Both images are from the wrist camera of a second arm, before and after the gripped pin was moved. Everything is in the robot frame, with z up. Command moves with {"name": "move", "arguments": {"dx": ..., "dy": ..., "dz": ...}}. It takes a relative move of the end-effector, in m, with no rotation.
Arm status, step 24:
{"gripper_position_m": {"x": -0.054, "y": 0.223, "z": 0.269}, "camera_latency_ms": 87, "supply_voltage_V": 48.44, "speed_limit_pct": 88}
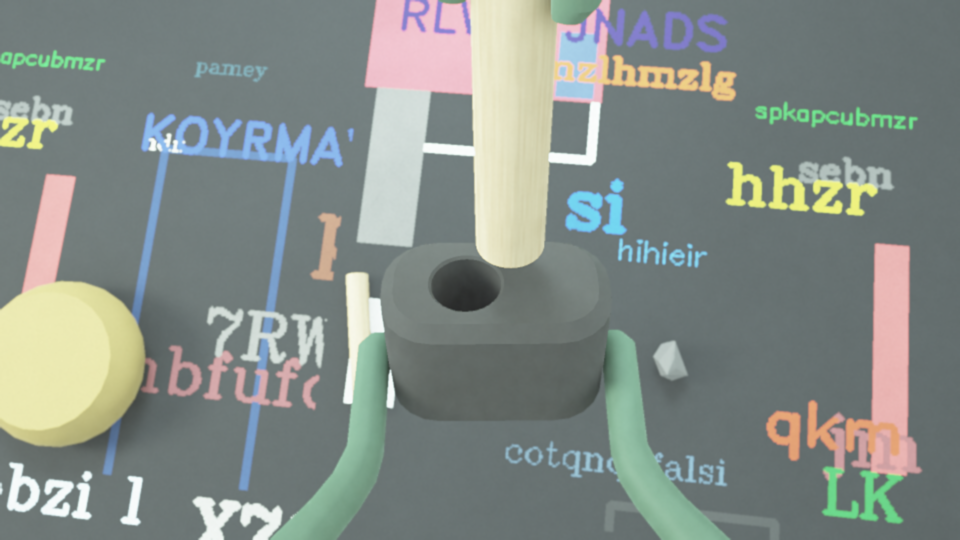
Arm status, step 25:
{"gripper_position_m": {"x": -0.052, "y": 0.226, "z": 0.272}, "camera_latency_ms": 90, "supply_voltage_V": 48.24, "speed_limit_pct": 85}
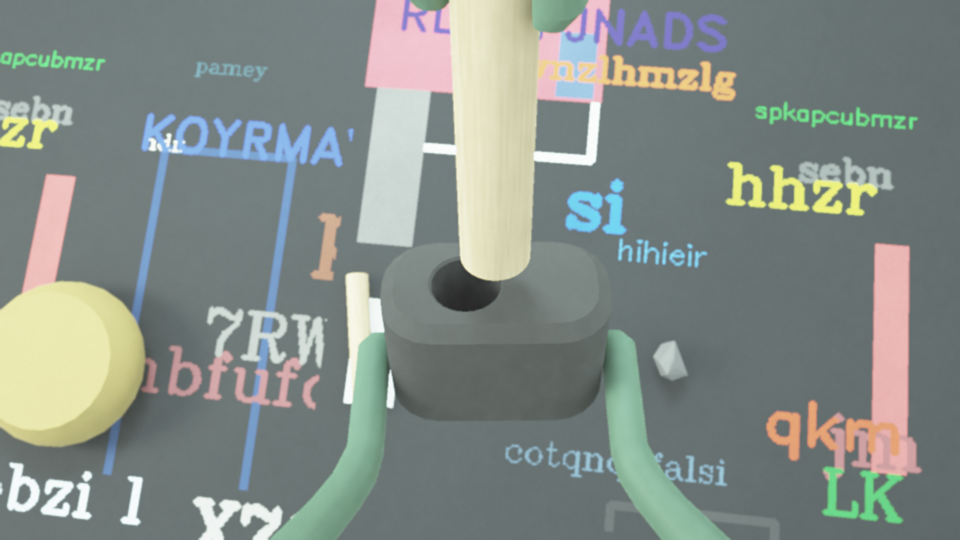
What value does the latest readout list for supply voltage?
48.24 V
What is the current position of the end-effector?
{"x": -0.052, "y": 0.226, "z": 0.272}
